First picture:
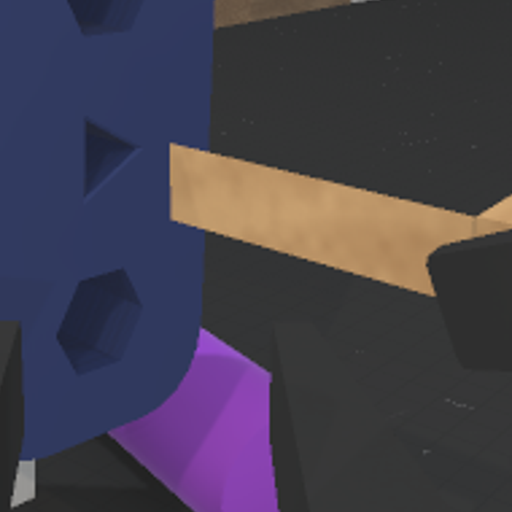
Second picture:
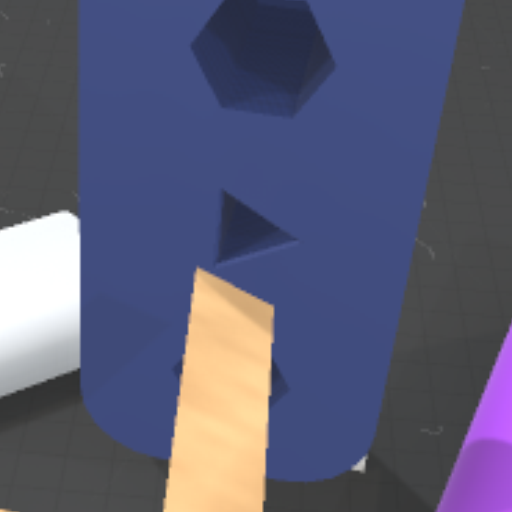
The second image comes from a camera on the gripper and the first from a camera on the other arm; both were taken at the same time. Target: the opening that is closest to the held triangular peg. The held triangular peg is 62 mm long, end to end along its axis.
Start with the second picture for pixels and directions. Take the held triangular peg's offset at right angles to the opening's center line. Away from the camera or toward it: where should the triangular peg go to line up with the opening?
Away from it
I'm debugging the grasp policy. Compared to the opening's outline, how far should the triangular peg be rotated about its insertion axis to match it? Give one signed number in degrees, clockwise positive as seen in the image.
4°
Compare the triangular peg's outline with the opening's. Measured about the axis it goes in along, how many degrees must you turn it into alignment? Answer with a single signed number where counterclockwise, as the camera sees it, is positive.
-4 degrees
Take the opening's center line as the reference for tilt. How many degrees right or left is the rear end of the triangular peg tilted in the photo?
6° right.
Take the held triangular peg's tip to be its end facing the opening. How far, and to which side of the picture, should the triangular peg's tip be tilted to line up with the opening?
6° to the right
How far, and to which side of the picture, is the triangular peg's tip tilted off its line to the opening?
6° to the left
